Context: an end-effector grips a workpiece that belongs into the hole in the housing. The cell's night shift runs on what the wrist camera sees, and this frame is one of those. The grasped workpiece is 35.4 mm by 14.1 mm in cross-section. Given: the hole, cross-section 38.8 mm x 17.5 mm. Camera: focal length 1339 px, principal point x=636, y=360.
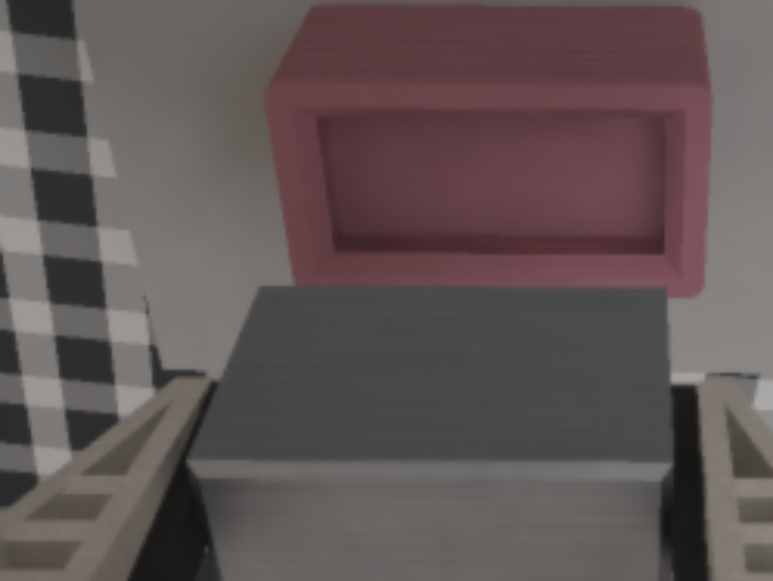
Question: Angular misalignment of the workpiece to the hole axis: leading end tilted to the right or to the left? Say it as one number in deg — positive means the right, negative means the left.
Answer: -0.1
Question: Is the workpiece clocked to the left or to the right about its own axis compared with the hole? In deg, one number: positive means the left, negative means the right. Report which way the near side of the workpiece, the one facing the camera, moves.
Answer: 0.0
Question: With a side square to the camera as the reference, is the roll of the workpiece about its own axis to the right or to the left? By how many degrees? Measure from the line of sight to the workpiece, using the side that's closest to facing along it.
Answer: Left, 11.4°
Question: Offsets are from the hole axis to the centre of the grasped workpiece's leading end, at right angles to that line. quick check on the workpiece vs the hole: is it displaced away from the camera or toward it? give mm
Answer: toward the camera, 3.2 mm
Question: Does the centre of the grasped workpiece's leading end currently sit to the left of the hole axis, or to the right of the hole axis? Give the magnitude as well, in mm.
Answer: Right, 0.2 mm
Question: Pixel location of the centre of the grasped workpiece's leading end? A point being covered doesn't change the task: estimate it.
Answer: x=469, y=346
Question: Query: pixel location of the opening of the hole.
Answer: x=494, y=196
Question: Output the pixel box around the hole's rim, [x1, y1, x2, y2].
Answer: [311, 124, 667, 264]
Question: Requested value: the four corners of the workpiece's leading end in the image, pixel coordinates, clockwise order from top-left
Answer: x=274, y=288, x=655, y=290, x=653, y=400, x=294, y=399
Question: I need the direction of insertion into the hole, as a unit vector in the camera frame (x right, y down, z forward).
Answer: [0.00, -0.58, 0.82]
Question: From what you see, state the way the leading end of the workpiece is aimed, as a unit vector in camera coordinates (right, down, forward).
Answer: [0.00, -0.58, 0.82]
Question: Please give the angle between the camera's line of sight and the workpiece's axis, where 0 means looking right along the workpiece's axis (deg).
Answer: 35.4°
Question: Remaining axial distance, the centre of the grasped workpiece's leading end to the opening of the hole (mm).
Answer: 34.2 mm
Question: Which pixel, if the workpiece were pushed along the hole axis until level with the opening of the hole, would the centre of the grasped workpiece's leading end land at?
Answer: x=499, y=172
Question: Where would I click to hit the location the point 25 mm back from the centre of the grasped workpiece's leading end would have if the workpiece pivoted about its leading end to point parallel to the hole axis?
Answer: x=437, y=534
